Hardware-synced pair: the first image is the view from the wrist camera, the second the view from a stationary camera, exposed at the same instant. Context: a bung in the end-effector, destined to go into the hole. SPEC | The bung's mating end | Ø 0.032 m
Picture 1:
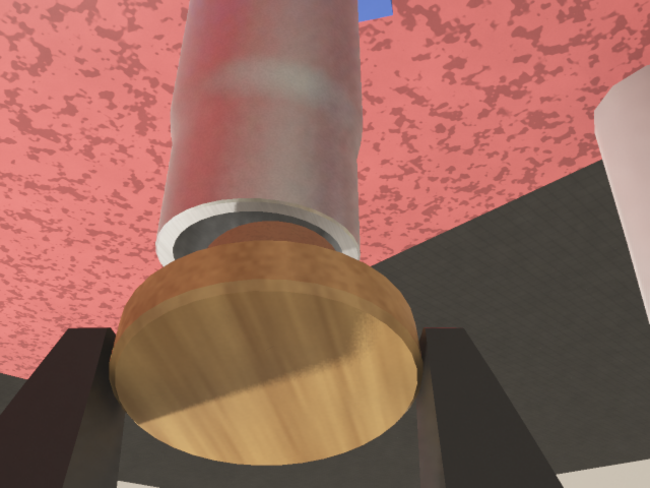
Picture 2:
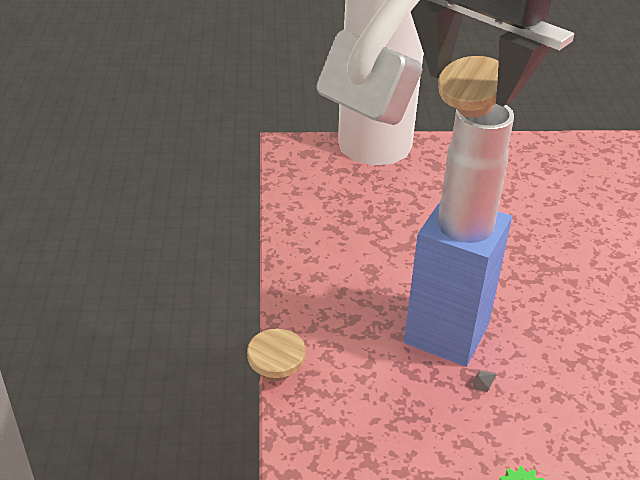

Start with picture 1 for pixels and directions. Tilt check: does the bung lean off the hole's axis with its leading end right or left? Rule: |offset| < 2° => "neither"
neither

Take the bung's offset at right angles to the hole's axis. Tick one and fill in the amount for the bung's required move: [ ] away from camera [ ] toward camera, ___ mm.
Away from camera, 9.5 mm

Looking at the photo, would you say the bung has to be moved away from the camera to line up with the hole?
Yes

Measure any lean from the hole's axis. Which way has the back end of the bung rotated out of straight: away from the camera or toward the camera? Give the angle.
Toward the camera, 15.1°
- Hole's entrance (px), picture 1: x=259, y=259
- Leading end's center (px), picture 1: x=271, y=274
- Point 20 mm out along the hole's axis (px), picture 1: x=252, y=359
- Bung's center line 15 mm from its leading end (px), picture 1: x=269, y=344
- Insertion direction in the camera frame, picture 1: [0.00, -0.85, 0.53]
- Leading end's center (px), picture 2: x=474, y=105
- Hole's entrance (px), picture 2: x=485, y=112
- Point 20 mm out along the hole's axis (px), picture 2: x=489, y=86
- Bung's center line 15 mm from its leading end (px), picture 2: x=473, y=87
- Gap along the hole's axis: 8.4 mm
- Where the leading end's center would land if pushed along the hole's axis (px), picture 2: x=473, y=115
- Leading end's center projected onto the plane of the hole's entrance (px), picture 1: x=273, y=233

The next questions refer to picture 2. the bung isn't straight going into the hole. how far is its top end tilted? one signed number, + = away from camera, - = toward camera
-11.9°

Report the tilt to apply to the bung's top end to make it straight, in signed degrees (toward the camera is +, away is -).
-11.9°

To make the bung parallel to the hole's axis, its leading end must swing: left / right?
Left

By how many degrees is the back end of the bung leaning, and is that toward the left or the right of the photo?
9.4°, toward the left.
